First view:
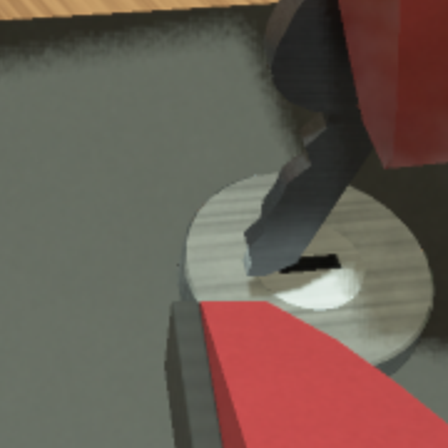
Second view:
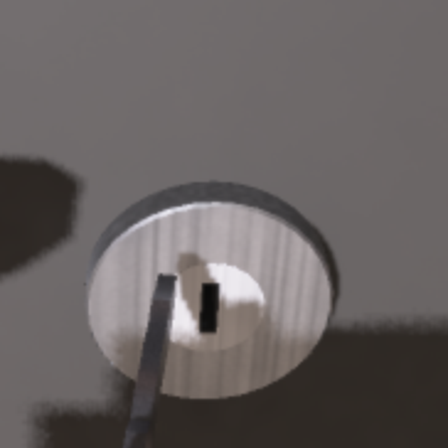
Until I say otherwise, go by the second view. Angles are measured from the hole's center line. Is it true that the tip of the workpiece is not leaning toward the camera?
No
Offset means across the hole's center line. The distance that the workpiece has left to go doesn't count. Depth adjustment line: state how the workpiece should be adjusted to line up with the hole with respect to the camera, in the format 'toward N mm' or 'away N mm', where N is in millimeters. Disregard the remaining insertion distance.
away 10.5 mm
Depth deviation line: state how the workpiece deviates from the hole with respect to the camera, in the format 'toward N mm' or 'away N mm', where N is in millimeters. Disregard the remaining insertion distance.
toward 10.5 mm
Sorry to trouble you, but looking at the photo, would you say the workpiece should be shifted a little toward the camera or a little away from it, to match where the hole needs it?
away
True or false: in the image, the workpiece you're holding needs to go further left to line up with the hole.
False
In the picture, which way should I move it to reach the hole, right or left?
right
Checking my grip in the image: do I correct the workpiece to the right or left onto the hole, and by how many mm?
Right, 4.8 mm
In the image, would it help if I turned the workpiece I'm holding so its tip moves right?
No
